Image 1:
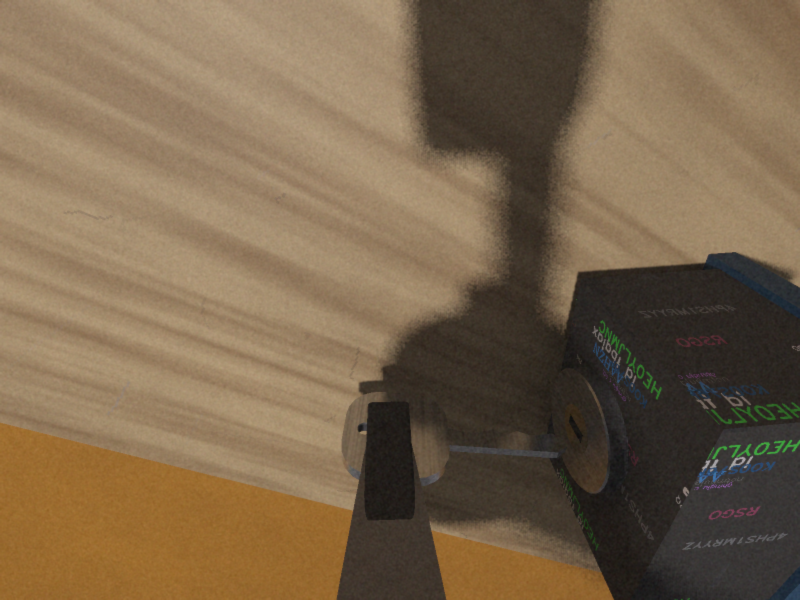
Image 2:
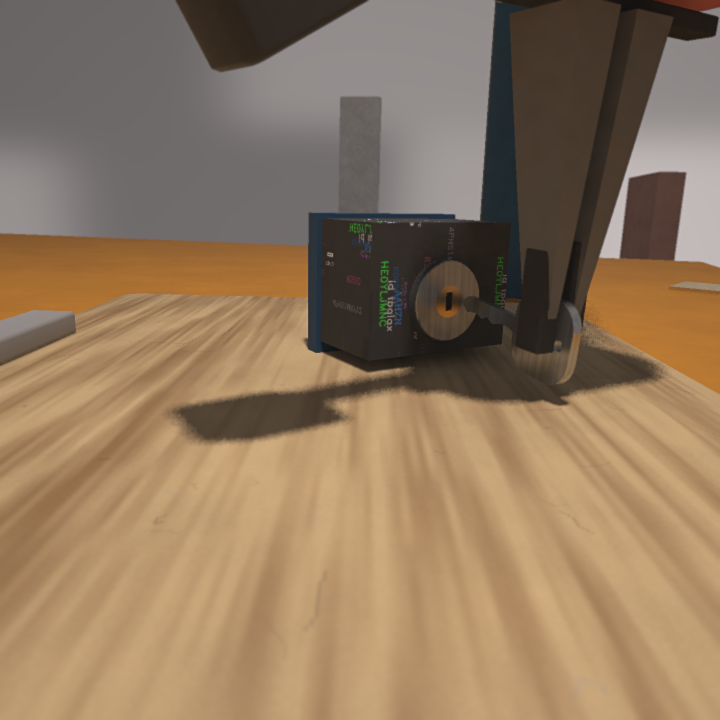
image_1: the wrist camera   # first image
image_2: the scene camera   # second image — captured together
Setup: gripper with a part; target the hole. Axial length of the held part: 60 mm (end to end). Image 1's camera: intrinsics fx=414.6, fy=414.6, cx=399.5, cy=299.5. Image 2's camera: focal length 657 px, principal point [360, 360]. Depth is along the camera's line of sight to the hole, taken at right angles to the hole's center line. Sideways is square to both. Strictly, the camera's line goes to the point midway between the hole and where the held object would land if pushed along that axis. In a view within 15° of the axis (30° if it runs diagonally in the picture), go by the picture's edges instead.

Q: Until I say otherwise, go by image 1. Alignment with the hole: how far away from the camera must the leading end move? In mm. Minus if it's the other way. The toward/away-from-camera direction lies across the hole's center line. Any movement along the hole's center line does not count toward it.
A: -6
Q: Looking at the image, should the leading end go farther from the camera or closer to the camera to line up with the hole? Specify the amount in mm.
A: 6 mm closer
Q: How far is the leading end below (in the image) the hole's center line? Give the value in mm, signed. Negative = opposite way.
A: 4
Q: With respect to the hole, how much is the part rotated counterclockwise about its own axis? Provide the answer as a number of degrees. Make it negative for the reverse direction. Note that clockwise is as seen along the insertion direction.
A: 0
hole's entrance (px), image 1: [575, 428]
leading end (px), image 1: [565, 446]
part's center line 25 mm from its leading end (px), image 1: [472, 439]
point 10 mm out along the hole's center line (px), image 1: [538, 431]
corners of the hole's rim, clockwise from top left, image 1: [570, 414], [583, 435], [580, 443], [568, 421]
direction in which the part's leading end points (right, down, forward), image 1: [1.00, 0.07, 0.01]
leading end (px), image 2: [466, 302]
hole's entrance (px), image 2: [448, 301]
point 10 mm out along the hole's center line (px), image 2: [466, 305]
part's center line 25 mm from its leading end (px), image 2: [505, 320]
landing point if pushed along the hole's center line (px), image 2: [463, 301]
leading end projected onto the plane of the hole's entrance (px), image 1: [569, 445]
